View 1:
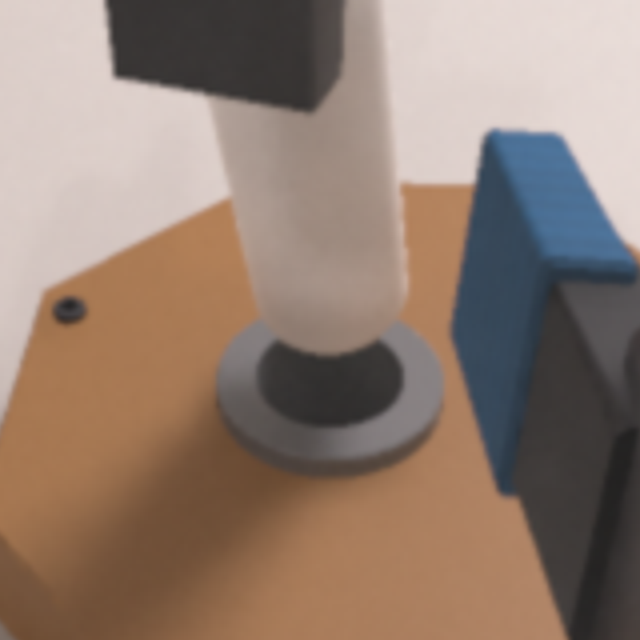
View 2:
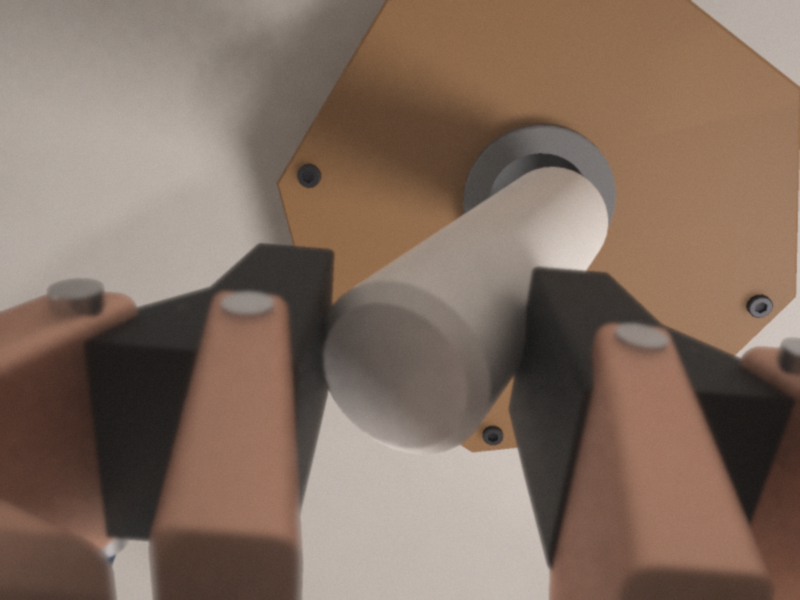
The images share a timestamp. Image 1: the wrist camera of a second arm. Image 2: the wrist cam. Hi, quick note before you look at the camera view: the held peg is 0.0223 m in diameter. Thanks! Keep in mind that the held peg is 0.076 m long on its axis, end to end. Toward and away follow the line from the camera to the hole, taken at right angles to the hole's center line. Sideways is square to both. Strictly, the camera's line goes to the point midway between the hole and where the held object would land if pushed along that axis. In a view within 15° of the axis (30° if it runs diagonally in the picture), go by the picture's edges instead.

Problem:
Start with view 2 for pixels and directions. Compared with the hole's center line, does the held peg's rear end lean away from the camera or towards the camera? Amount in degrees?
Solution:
9.5 degrees towards
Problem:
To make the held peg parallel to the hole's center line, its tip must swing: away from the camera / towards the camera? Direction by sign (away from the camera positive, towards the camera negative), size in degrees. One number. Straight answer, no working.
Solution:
-9.5
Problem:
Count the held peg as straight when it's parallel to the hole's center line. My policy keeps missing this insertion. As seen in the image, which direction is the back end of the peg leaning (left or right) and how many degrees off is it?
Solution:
Left, 18.2 degrees
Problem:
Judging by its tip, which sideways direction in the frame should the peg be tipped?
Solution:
Left
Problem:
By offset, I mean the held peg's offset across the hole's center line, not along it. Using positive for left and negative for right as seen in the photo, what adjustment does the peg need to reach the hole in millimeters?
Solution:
+1.9 mm
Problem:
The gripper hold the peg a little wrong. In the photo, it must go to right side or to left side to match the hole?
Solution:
Left side
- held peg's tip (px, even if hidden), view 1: (331, 292)
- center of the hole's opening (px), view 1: (329, 374)
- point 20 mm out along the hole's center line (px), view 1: (331, 269)
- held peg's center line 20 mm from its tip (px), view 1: (319, 216)
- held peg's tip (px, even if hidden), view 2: (554, 219)
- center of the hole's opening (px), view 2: (538, 202)
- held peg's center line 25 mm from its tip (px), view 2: (519, 253)
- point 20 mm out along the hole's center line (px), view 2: (547, 228)
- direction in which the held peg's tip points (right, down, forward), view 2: [0.44, -0.34, 0.83]
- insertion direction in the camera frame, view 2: [0.10, -0.39, 0.91]
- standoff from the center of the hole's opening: 14.3 mm
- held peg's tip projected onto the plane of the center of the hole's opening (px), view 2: (547, 201)
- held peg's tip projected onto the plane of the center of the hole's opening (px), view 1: (330, 365)
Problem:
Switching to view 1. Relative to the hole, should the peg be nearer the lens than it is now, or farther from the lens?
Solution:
Nearer
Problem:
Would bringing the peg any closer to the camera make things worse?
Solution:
No
